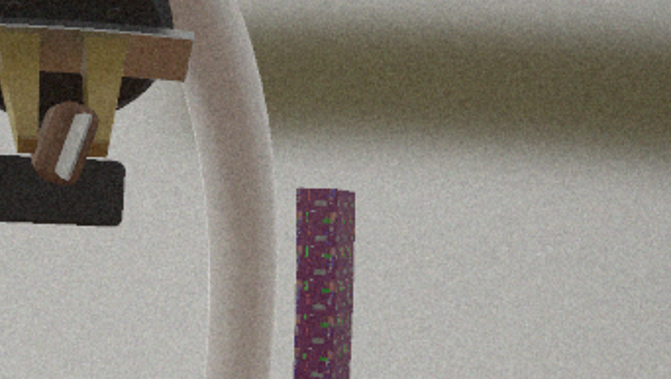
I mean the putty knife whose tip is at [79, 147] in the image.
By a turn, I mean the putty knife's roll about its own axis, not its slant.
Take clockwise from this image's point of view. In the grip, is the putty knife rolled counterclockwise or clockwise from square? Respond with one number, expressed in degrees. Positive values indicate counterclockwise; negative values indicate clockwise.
-16
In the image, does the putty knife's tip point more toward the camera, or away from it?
Toward
